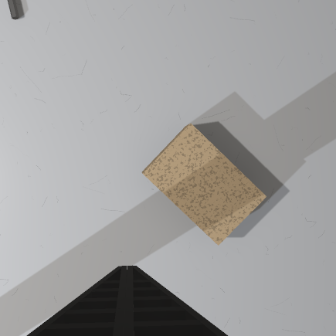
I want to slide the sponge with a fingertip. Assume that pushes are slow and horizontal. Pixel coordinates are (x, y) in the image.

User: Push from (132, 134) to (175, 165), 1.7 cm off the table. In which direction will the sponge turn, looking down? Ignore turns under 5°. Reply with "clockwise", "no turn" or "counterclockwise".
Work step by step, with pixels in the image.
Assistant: In the image, it goes mostly right.
The center of mass is at (201, 183).
The push's line passes through the center of mass.
Pushing right, through the center of mass, slides it with almost no turn.
Answer: no turn
